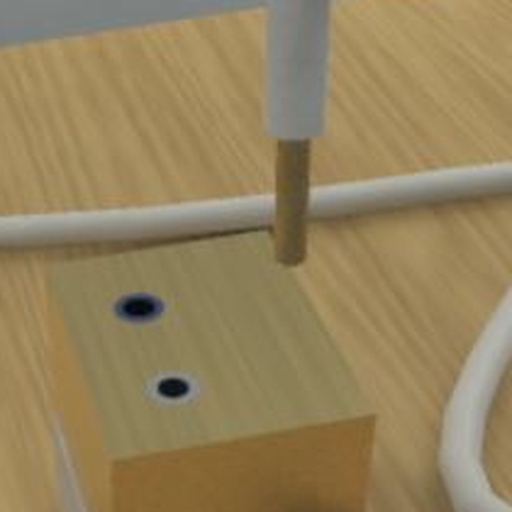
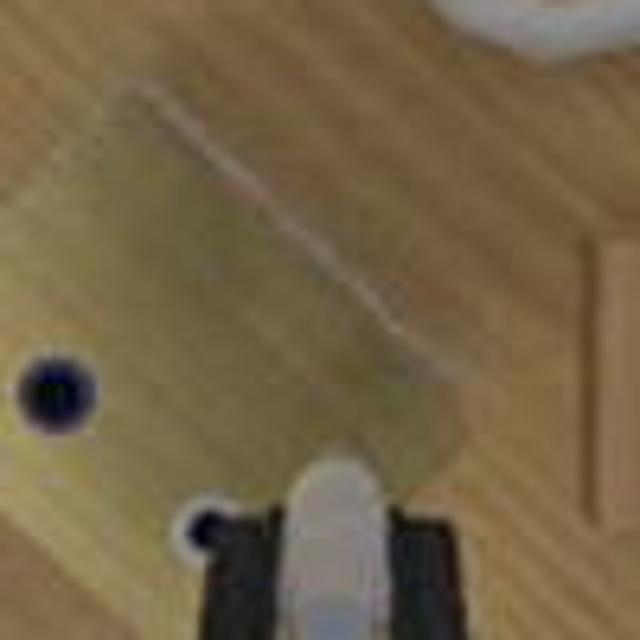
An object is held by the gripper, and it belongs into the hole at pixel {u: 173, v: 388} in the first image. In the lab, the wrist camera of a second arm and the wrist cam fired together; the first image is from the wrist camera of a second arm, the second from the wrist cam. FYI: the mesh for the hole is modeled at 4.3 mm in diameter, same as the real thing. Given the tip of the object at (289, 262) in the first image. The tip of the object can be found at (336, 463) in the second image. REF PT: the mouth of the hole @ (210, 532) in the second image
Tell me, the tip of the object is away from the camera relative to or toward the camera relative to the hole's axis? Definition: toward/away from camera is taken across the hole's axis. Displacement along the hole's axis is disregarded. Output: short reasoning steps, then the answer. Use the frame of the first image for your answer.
The first image: tip at (289, 262), hole at (173, 388)
The second image: tip at (336, 463), hole at (210, 532)
Let g be the gap along the axis, d the offset away from the first image's camera, and s the offset to the right in the first image
s ≈ 14.2 mm
In the first image it looks 15.5 mm out along the axis: 0.78 g + 0.63 d - 0.03 s = 15.5
In the second image it looks -6.1 mm out along the axis: 0.24 g - 0.83 d - 0.5 s = -6.1
Solving: g = 17.3 mm, d = 3.8 mm
So: away
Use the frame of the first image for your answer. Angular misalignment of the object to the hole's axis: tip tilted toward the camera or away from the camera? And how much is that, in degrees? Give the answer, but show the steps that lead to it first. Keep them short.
If it were straight, the object would be seen about 56° from end-on
It's seen about 59° from end-on
Its back end leans 59 - 56 = 3° away from the camera, so its tip points toward the camera
So: 3 degrees toward
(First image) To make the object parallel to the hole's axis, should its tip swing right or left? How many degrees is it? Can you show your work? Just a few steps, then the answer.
Tip at (289, 262)
30 mm back along its center line: (297, 26)
If it were straight, that would be at (304, 32)
The difference has a component of 6.6 px left
At about 9.29 px/mm, that's 6.6 / 9.29 = 0.7 mm
Its back end leans asin(0.7 / 30) = 1° that way, so its tip points right
So: 1 degree left
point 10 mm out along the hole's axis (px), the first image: (172, 327)
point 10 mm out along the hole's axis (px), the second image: (209, 559)
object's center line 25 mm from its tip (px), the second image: (335, 522)
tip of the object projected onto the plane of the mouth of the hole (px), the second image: (327, 423)
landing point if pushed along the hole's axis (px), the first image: (282, 373)
